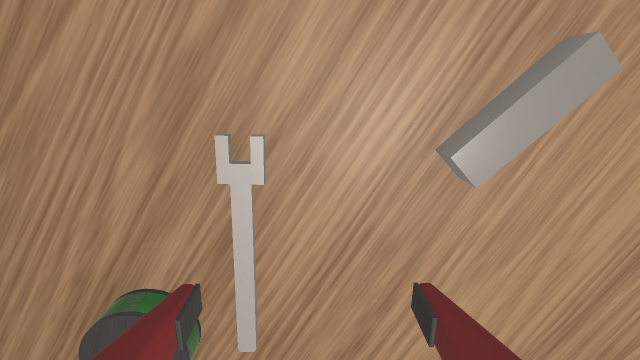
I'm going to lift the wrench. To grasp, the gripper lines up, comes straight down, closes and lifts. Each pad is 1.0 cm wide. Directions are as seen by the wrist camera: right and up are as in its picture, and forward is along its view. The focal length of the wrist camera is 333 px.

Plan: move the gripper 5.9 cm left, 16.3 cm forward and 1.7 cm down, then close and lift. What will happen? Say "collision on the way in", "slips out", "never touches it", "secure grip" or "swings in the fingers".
secure grip

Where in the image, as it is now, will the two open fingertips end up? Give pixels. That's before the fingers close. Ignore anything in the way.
(200, 247) and (286, 247)

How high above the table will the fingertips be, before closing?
0.6 cm

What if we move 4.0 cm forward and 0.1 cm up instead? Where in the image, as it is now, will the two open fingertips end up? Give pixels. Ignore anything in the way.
(233, 263) and (387, 262)

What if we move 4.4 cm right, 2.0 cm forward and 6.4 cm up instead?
(332, 114) and (507, 116)

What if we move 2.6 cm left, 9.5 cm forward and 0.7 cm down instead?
(215, 253) and (328, 252)
